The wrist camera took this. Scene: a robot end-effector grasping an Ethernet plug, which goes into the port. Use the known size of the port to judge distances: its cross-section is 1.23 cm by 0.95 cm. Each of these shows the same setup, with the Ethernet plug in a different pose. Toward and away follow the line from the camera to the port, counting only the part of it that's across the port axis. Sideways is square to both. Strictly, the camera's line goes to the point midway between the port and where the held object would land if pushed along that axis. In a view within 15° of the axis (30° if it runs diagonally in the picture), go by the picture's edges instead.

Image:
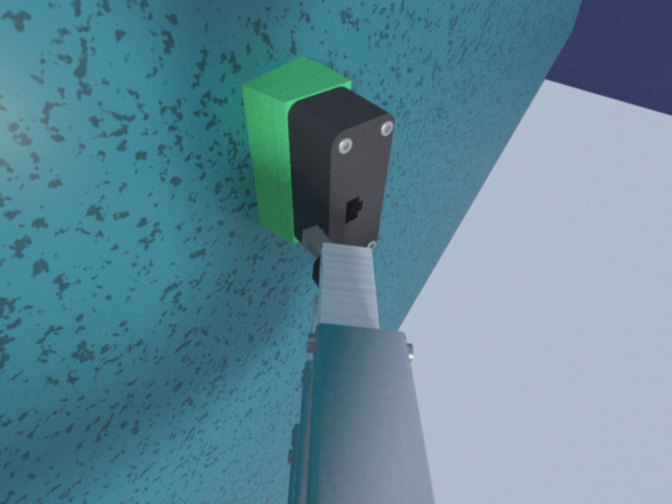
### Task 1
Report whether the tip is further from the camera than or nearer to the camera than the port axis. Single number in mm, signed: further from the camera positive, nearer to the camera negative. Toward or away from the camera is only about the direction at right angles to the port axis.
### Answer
-12.9

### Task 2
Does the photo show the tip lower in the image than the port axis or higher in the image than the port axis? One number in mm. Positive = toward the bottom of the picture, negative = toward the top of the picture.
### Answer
20.3

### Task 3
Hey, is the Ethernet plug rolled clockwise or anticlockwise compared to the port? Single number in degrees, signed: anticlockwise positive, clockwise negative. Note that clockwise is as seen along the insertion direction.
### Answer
-1

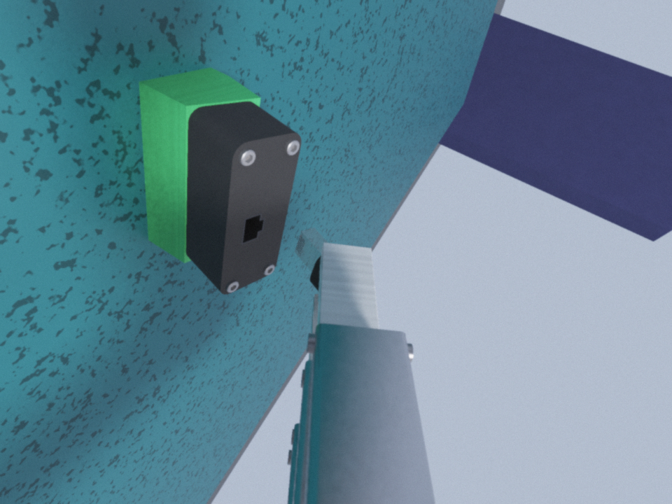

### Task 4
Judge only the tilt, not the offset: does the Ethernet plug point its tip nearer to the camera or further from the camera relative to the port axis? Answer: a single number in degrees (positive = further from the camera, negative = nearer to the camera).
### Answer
1

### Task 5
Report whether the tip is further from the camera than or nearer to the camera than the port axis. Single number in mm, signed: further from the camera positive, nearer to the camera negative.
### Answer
4.9

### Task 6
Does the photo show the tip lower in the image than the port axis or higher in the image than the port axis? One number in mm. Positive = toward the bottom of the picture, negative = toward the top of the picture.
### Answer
-11.0

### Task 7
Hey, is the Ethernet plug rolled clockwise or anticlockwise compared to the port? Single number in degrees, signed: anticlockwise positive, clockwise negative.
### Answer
-1

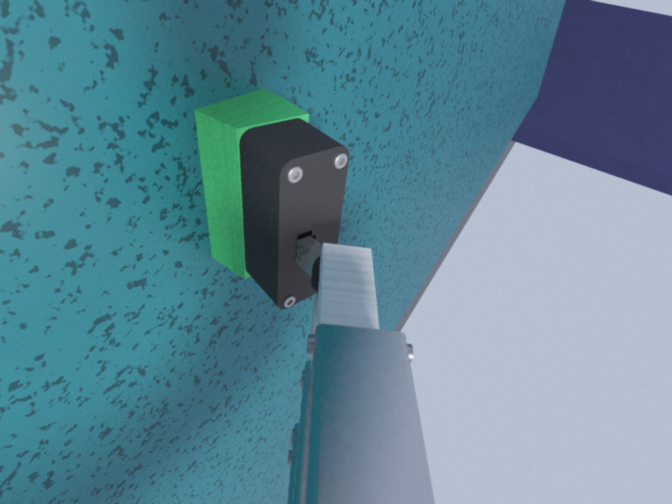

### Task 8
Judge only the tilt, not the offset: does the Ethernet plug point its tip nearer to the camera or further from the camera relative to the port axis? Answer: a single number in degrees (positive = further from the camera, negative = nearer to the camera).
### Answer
2

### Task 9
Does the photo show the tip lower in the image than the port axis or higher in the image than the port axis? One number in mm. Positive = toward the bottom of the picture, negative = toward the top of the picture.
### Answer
2.0

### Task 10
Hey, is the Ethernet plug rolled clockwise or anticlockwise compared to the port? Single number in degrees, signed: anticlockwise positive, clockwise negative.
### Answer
-1

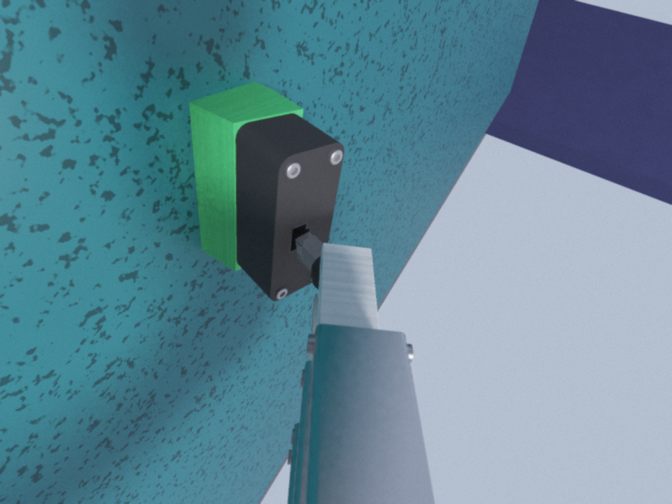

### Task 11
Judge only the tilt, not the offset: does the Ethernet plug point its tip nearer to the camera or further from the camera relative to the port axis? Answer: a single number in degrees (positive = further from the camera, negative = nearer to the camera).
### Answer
2

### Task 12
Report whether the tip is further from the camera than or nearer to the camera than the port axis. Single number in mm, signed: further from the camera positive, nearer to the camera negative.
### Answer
-2.4

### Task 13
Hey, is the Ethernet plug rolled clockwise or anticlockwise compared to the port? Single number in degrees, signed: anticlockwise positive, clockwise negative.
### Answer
13

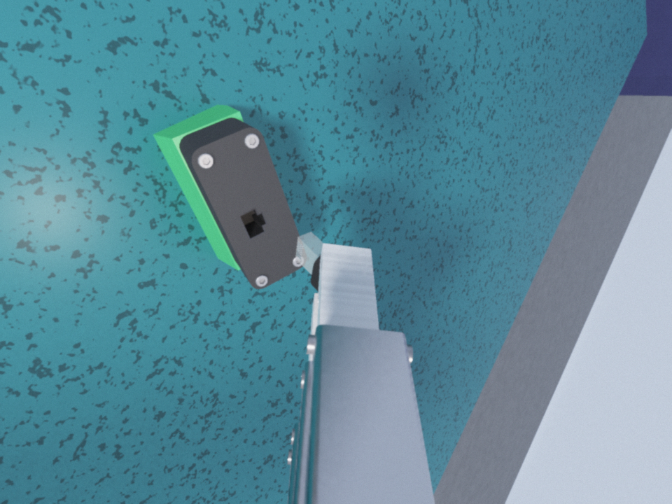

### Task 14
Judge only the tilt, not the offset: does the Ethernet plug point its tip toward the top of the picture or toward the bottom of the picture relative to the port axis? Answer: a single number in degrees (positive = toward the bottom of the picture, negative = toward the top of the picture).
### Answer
-16

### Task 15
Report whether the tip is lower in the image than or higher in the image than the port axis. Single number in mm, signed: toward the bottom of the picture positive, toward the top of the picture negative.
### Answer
-0.8

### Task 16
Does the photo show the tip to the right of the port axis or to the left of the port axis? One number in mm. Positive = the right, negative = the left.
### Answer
11.0

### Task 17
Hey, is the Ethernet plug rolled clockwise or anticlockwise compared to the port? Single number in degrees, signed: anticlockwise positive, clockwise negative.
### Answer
-16

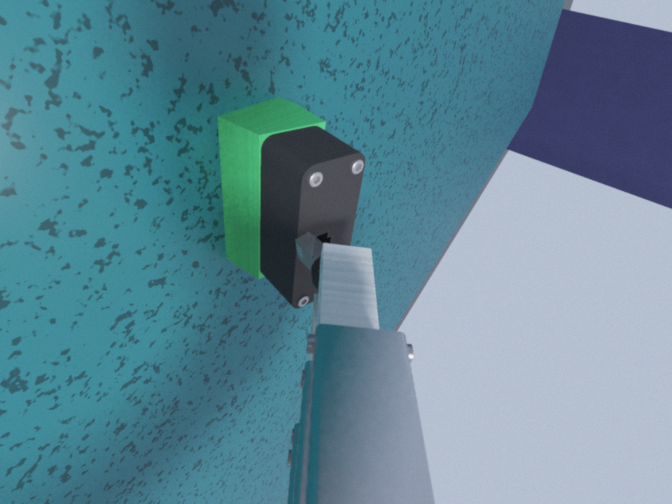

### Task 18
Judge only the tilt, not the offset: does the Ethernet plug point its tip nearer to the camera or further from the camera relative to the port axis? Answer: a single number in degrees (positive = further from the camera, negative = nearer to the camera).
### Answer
-2

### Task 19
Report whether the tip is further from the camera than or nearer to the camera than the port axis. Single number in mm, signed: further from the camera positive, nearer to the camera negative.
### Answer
-10.3

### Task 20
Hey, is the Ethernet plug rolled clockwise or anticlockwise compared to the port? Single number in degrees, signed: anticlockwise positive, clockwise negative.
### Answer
13

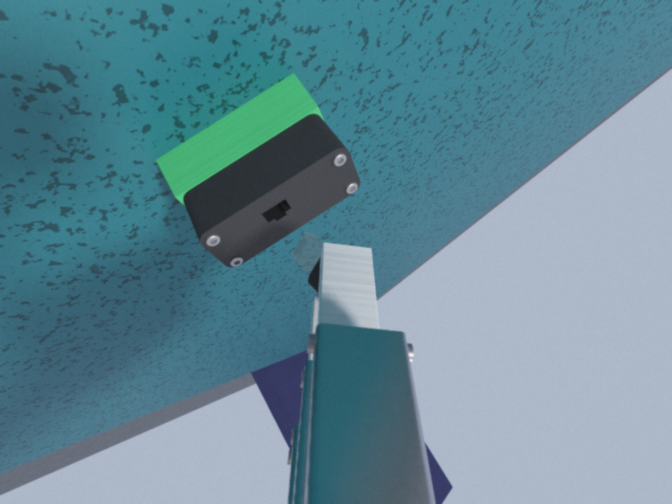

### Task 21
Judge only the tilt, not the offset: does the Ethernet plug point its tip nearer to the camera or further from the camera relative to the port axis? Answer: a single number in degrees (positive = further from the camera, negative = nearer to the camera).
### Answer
1

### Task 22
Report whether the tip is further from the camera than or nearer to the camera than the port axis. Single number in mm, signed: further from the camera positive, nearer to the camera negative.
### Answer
-2.5

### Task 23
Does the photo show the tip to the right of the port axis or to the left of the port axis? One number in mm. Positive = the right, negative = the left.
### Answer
2.4

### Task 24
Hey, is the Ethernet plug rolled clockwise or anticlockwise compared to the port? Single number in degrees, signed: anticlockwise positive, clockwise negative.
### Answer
28

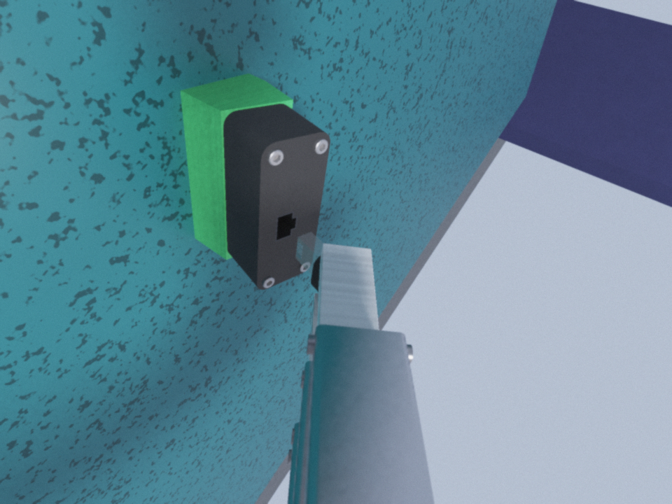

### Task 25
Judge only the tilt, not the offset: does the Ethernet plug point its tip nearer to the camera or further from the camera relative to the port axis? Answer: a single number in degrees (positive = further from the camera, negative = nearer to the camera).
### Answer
0

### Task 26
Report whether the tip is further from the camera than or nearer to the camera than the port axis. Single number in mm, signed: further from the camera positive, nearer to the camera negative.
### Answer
0.0

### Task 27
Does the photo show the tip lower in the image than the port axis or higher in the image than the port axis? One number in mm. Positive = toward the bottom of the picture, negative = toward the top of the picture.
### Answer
0.0

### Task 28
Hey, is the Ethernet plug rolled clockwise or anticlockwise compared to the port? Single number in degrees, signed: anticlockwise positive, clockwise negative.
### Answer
0
